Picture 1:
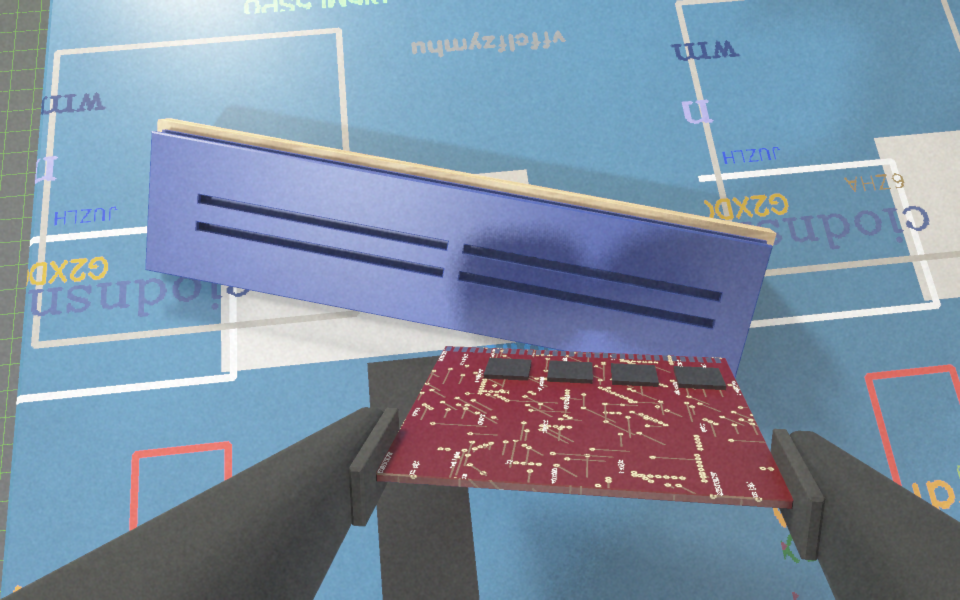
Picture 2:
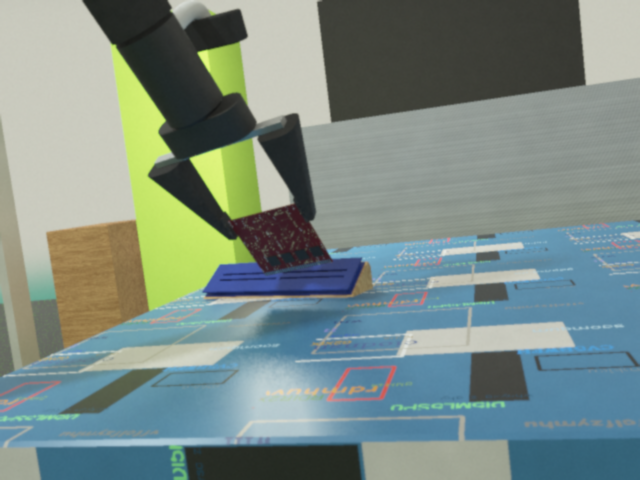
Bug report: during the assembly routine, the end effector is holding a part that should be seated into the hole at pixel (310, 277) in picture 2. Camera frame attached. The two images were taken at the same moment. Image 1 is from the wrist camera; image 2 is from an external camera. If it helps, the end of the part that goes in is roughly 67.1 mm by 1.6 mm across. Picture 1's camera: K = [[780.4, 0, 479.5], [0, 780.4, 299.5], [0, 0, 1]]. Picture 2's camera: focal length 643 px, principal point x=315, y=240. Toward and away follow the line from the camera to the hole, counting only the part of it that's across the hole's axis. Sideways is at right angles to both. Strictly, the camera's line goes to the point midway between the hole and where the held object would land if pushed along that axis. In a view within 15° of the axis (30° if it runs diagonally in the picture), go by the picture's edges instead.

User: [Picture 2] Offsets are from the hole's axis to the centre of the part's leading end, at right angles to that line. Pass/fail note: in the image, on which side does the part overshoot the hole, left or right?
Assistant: Left

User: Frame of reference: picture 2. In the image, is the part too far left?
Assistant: Yes

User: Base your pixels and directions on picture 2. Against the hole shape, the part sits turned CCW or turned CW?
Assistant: CCW

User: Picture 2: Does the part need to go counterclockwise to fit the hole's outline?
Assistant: No

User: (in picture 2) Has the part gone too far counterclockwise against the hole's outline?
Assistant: Yes

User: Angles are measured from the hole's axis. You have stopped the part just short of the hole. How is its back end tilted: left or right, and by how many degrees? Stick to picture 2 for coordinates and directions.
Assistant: Left, 2°

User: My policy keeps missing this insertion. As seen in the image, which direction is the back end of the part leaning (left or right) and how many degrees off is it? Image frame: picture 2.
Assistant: Left, 2 degrees

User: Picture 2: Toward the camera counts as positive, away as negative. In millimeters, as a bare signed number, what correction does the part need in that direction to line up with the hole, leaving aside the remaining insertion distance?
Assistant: -6.4

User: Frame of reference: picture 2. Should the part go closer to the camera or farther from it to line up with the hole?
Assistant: Farther
